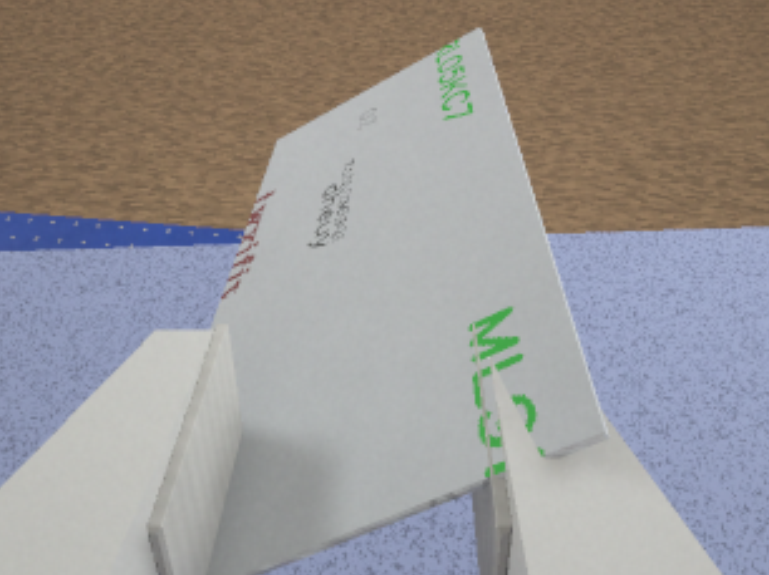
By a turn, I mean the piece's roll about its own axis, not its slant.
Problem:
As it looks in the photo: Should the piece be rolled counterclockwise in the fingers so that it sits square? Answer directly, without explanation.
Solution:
no
